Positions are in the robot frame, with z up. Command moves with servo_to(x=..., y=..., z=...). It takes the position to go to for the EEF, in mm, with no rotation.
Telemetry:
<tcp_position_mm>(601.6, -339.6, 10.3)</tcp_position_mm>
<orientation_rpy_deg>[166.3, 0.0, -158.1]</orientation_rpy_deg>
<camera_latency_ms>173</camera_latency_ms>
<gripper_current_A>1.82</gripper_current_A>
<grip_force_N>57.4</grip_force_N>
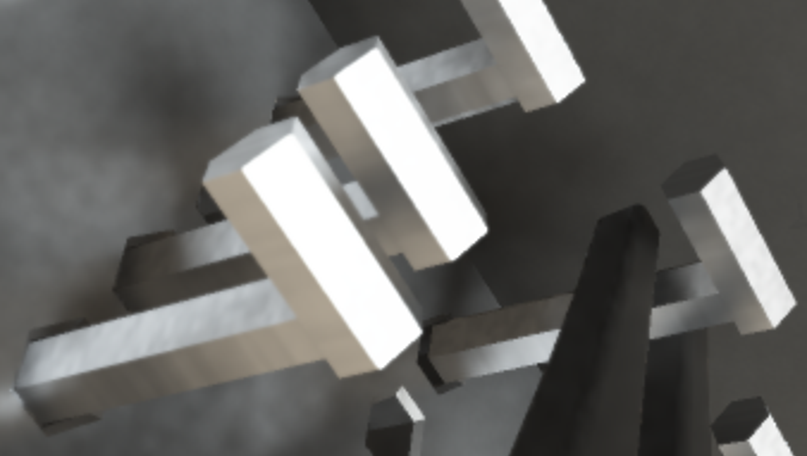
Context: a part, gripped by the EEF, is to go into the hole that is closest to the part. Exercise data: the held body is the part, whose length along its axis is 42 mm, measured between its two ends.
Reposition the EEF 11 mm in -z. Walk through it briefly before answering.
Now at (601.6, -339.6, 10.3)
Move by (0.0, 0.0, -11.0)
x: 601.6 + 0.0 = 601.6
y: -339.6 + 0.0 = -339.6
z: 10.3 - 11.0 = -0.7
So: servo_to(x=601.6, y=-339.6, z=-0.7)

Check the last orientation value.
[166.3, 0.0, -158.1]
